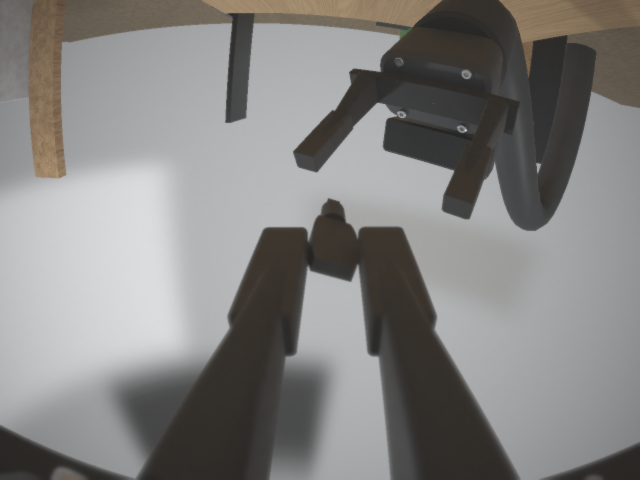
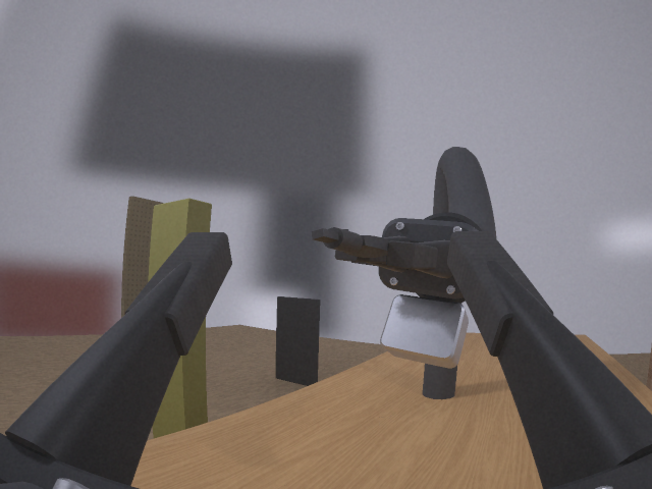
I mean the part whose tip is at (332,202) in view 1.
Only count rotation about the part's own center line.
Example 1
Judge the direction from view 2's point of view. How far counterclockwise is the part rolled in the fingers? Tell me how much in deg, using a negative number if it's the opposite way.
18
